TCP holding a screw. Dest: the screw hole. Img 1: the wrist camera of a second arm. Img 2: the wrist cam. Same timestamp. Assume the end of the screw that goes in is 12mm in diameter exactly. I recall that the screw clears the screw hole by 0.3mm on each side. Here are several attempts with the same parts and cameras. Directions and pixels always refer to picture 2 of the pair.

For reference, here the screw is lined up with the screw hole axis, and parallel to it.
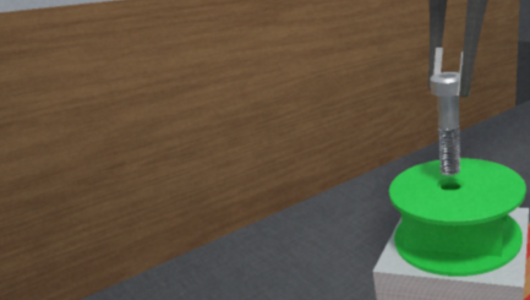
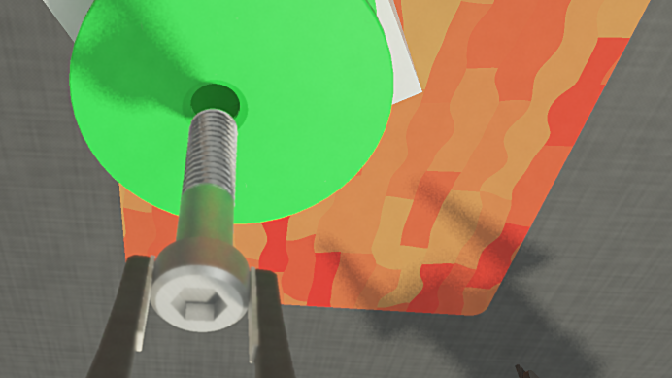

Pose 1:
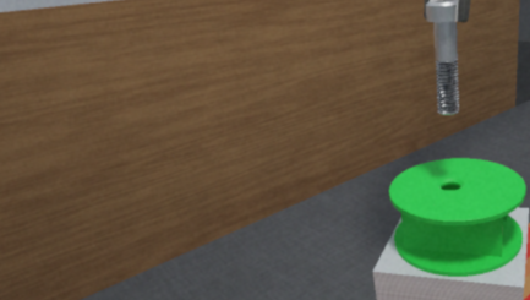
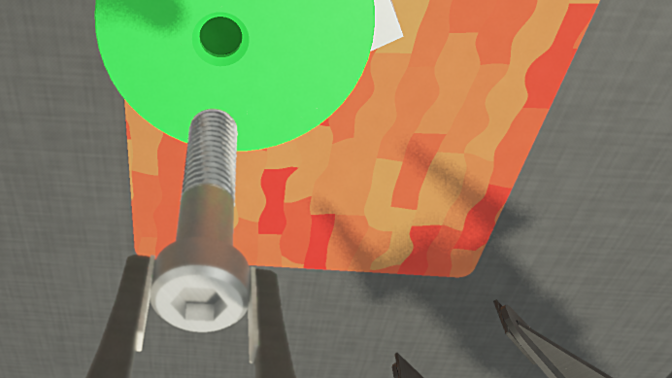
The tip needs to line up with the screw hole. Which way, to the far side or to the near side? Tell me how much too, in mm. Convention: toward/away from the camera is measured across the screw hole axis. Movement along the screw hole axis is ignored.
0 mm

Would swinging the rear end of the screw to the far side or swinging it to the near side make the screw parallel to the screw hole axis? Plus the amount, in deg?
0 degrees
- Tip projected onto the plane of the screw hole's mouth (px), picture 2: [220, 40]
